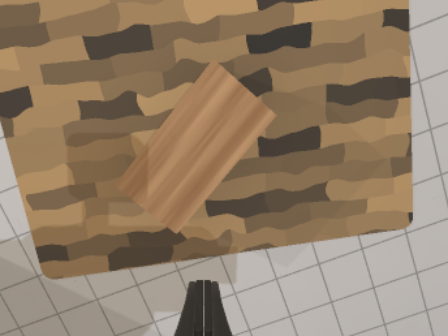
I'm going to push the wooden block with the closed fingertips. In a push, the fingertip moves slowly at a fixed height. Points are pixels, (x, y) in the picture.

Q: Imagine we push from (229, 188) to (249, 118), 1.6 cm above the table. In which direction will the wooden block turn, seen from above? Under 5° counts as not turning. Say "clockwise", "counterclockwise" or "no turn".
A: counterclockwise
